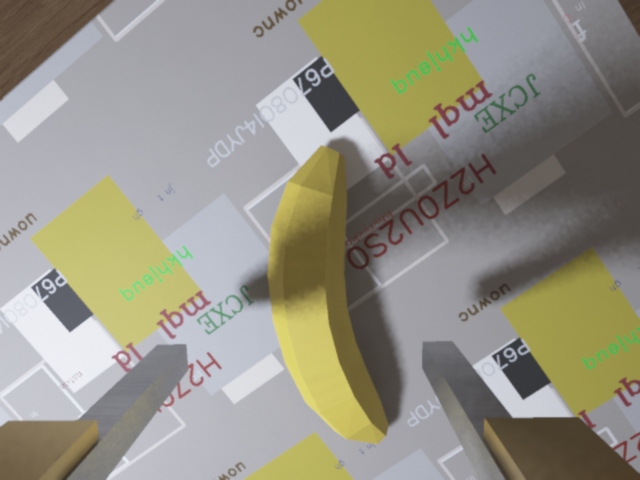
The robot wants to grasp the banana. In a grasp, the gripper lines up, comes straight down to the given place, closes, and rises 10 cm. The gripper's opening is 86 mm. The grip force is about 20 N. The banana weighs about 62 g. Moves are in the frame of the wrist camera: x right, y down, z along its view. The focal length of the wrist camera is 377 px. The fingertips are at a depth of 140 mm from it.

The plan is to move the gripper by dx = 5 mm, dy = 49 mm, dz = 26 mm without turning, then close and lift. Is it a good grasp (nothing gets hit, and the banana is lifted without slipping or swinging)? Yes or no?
No

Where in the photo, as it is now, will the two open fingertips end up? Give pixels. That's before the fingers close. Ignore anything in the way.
(221, 447) and (417, 446)
